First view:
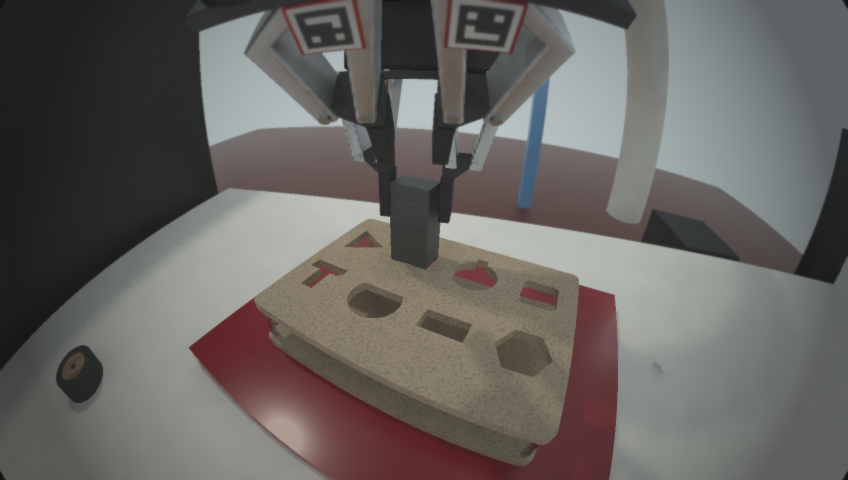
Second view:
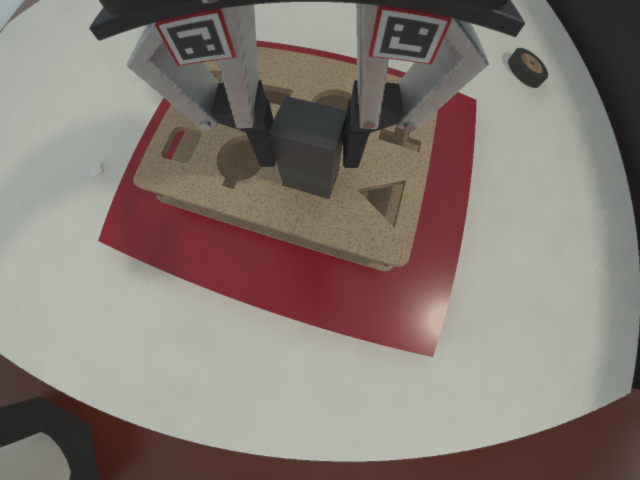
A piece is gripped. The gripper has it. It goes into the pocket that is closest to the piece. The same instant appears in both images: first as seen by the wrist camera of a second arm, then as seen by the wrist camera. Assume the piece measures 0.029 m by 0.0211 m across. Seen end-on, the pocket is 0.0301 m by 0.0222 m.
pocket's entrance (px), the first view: (415,257)
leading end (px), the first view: (414,257)
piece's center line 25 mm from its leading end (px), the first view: (415,227)
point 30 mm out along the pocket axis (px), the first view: (415,221)
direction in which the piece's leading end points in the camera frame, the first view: [-0.03, 0.86, 0.51]
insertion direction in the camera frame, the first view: [-0.03, 0.86, 0.51]
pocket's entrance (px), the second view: (311,176)
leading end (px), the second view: (311,175)
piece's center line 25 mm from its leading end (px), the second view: (310,157)
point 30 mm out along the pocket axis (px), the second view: (309,153)
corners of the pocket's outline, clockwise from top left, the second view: (293,154), (340,167), (329,199), (281,185)
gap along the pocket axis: 0.3 mm
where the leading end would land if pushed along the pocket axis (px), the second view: (311,176)
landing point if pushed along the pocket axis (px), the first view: (414,257)
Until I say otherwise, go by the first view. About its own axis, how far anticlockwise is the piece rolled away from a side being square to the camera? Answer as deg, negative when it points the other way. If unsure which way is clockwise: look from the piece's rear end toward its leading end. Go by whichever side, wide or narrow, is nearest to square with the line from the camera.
-28
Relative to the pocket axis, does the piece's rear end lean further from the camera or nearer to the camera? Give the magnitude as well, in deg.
0 degrees
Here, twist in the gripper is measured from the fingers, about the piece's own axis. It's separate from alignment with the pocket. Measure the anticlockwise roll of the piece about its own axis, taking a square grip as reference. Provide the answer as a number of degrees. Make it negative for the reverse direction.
-16
